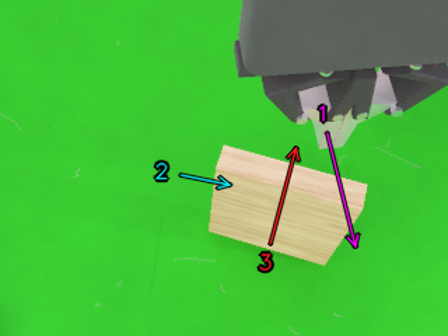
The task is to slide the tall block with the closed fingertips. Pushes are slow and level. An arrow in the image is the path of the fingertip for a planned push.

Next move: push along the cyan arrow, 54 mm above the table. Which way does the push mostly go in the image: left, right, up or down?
right

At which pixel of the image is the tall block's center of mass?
(278, 210)

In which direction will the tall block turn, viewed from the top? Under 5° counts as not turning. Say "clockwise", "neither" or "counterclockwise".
neither
